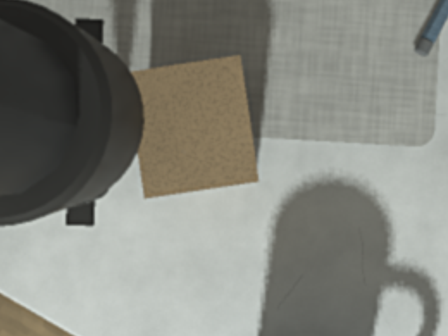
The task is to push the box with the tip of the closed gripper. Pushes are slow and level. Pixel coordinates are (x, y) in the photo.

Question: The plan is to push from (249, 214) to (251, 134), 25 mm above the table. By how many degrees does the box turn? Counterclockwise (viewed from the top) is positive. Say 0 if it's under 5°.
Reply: 43
